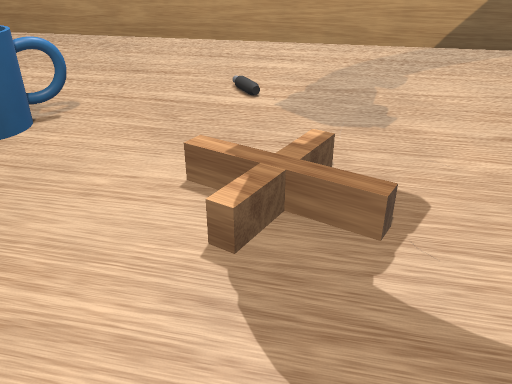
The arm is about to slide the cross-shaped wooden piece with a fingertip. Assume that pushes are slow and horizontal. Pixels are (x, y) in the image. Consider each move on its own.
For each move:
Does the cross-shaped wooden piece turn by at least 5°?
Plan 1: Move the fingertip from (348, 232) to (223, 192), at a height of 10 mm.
Yes.
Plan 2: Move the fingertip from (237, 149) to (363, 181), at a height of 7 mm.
Yes.
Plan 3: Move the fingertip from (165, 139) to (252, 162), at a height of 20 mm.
No.
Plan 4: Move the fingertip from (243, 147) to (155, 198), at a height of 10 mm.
Yes.
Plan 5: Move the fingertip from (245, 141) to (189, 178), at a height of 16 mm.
Yes.
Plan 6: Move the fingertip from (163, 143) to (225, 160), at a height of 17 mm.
No.
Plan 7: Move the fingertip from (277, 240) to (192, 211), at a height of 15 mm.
Yes.
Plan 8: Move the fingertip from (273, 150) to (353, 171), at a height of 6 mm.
Yes.
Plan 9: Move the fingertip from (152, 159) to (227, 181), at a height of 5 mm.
No.
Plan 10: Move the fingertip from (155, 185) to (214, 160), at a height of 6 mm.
Yes.
